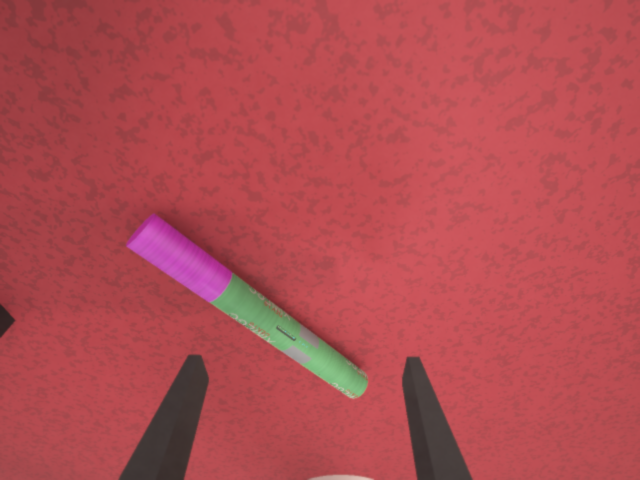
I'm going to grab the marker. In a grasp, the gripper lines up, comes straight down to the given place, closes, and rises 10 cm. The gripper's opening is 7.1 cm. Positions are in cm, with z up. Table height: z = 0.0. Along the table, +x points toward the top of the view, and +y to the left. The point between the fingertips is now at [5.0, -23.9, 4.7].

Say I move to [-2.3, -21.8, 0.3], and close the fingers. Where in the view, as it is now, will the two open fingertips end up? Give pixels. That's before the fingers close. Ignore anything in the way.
[213, 372] and [337, 373]

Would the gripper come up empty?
Yes.

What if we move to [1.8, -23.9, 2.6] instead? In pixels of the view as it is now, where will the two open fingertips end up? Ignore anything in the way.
[231, 367] and [387, 368]

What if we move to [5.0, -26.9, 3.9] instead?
[291, 348] and [482, 349]

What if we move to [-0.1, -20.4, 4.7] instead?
[148, 432] and [308, 434]
